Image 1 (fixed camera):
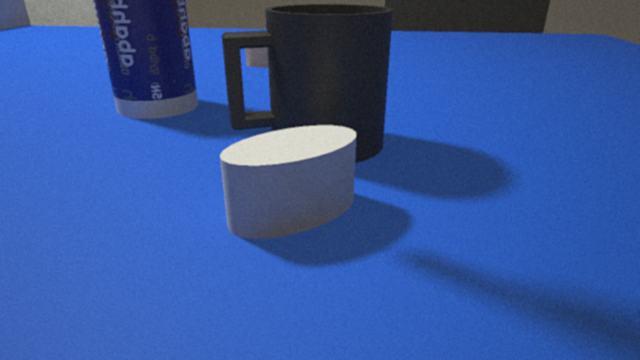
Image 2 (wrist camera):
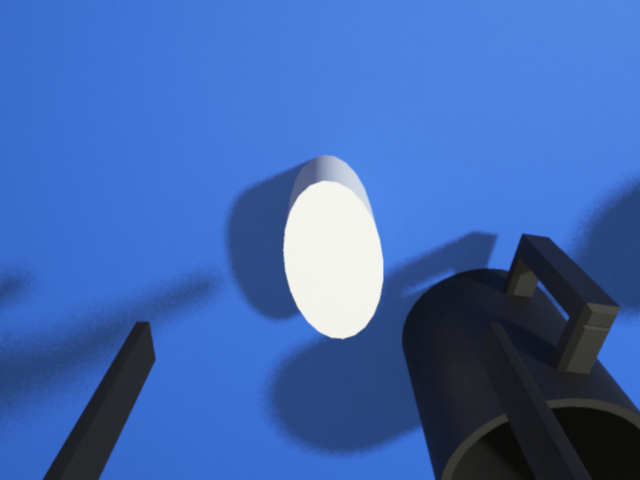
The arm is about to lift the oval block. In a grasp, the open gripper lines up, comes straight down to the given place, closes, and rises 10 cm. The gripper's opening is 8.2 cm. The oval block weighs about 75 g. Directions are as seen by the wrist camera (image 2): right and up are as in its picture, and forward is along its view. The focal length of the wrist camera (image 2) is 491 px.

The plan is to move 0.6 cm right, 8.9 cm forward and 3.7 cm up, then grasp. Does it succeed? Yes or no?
Yes

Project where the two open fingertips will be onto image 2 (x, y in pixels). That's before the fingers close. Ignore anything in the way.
(237, 211) and (428, 212)
